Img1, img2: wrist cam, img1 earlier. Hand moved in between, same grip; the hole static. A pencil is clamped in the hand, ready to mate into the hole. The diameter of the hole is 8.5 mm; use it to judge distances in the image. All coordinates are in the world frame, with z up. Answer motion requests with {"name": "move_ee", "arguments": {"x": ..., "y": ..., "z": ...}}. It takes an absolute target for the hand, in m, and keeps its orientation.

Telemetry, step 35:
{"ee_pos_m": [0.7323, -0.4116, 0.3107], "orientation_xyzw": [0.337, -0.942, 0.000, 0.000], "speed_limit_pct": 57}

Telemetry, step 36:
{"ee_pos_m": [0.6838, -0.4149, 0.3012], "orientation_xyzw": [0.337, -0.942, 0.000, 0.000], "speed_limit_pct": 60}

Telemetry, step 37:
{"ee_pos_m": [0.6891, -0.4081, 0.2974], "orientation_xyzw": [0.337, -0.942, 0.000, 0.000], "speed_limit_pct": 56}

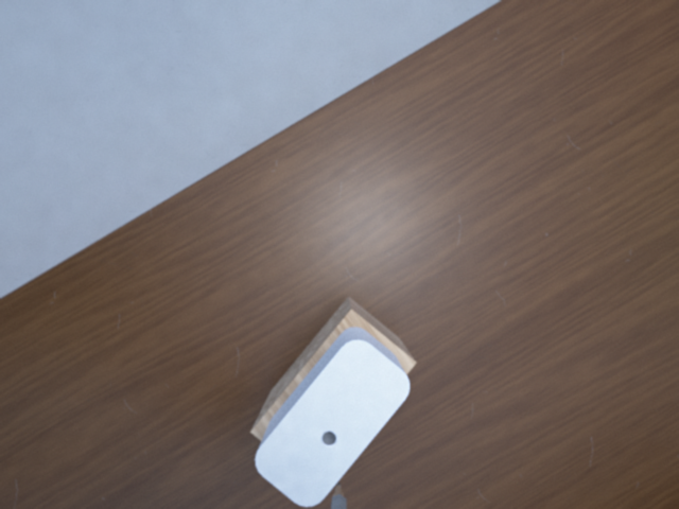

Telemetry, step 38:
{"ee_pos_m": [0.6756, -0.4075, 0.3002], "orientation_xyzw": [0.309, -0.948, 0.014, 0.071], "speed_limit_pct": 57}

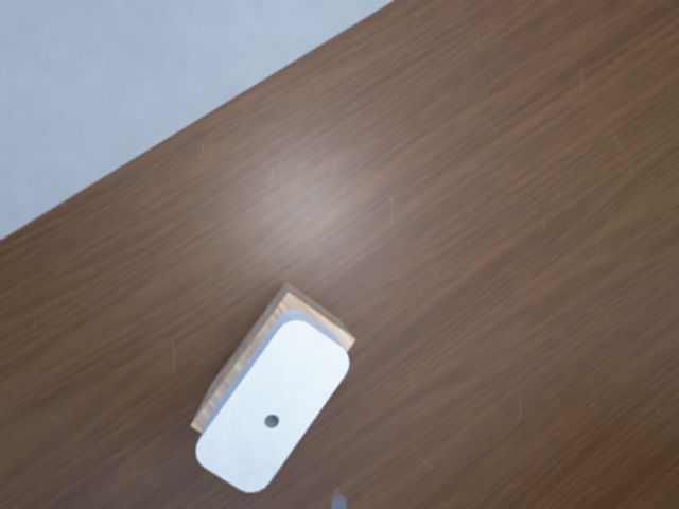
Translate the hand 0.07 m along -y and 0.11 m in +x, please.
{"name": "move_ee", "arguments": {"x": 0.7856, "y": -0.4775, "z": 0.3002}}

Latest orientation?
[0.309, -0.948, 0.014, 0.071]
